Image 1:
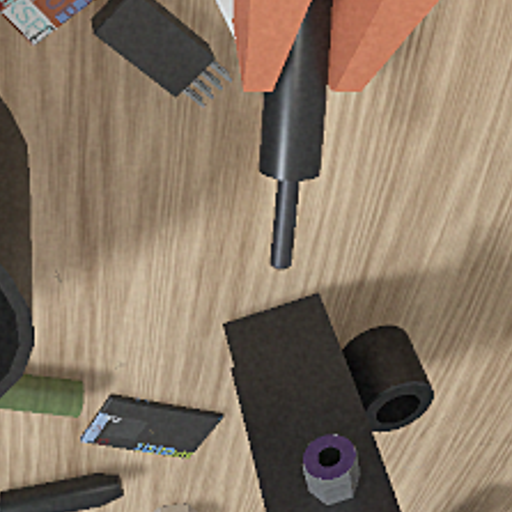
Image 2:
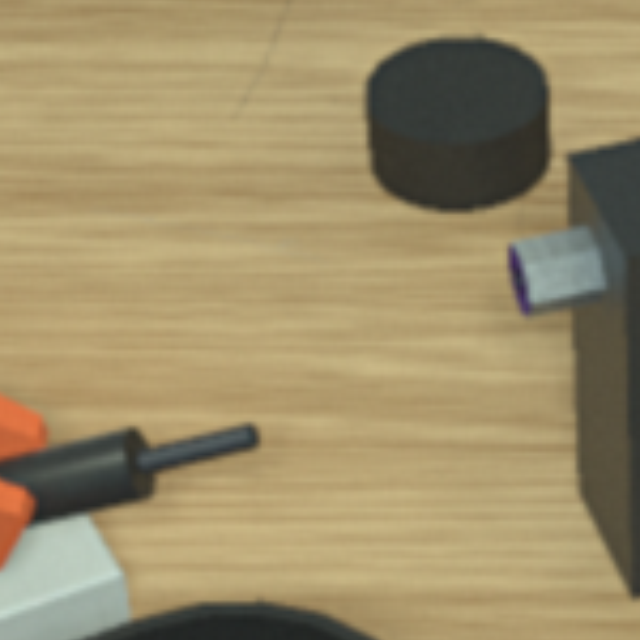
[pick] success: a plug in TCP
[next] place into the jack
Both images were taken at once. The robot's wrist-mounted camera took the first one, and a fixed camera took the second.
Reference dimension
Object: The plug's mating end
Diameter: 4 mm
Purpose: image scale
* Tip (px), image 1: (280, 266)
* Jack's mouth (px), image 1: (329, 457)
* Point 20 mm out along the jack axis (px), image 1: (318, 403)
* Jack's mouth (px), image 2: (518, 280)
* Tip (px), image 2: (256, 435)
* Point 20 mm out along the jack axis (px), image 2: (382, 311)
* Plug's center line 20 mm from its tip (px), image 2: (127, 466)
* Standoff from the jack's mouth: 3.96 cm
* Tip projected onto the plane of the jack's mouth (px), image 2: (522, 373)
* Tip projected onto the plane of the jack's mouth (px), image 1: (309, 390)
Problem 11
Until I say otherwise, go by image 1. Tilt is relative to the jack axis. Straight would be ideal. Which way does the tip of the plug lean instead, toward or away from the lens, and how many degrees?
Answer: Toward the lens, 21°
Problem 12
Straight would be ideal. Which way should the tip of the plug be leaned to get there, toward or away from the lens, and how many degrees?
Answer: Away from the lens, 21°
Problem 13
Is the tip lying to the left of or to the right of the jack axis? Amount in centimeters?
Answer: 0.10 cm left
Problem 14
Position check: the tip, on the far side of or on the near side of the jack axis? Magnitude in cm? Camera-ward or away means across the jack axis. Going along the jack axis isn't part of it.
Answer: 1.75 cm to the far side
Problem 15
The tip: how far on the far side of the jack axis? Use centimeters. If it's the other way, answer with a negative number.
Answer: 1.75
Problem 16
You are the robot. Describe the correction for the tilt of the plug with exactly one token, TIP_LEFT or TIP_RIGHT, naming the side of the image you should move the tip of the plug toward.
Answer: TIP_RIGHT
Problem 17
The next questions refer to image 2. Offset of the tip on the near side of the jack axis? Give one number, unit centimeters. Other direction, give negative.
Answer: -1.17
